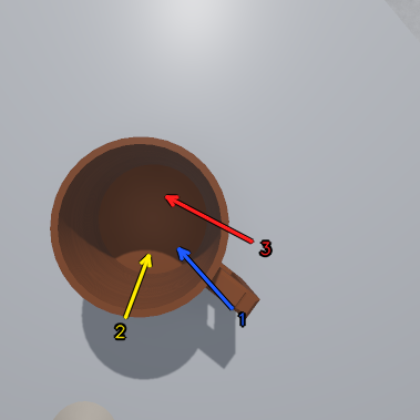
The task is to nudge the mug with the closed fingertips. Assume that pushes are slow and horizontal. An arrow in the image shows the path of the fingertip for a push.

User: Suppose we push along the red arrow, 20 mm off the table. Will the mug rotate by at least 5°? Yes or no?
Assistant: Yes
